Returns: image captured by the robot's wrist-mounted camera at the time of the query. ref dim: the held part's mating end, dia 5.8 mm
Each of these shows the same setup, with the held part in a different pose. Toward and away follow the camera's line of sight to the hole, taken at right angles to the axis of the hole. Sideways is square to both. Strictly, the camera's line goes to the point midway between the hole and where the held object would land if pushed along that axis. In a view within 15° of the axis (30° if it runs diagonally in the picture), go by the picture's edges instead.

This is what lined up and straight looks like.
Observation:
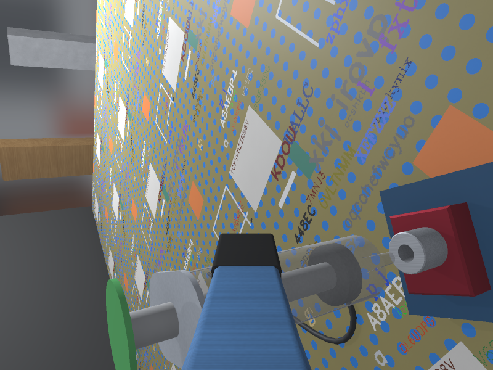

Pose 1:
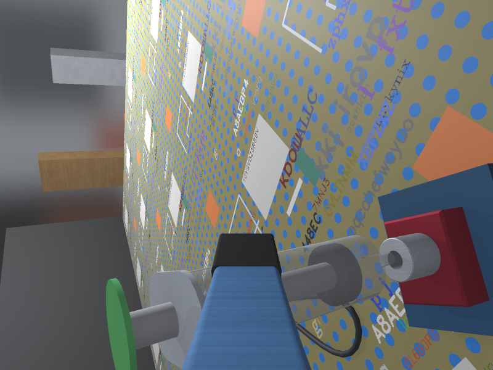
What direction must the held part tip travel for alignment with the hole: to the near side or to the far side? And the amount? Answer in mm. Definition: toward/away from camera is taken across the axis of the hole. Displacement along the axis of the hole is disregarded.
Near side, 2 mm
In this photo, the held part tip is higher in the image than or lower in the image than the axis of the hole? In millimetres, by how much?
Higher, 1 mm
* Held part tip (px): [390, 257]
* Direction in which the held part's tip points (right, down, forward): [0.86, -0.09, 0.50]
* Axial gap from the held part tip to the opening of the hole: 0 mm
